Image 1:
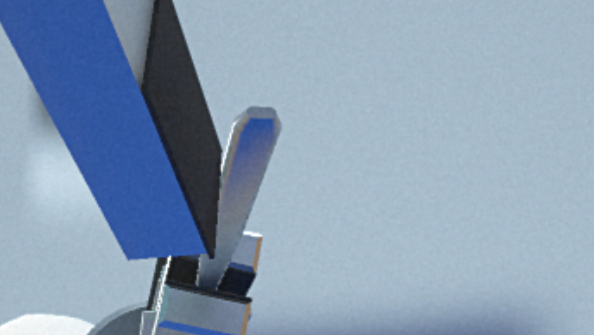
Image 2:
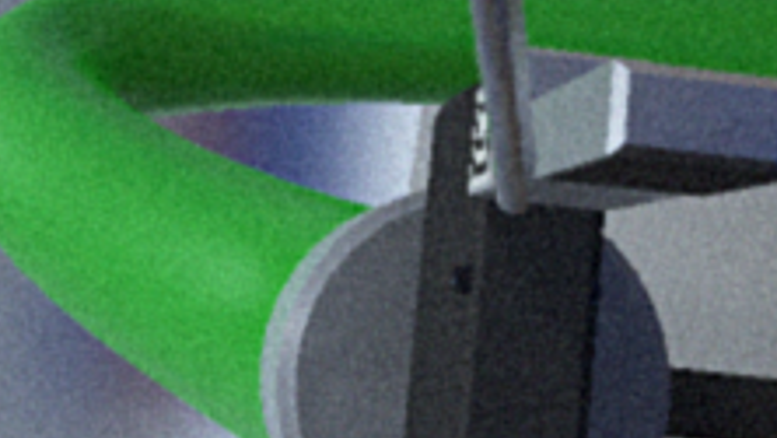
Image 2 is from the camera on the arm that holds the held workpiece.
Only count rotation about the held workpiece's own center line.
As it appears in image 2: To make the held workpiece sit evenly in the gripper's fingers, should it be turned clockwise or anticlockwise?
Anticlockwise
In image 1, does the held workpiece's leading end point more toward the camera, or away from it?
Toward
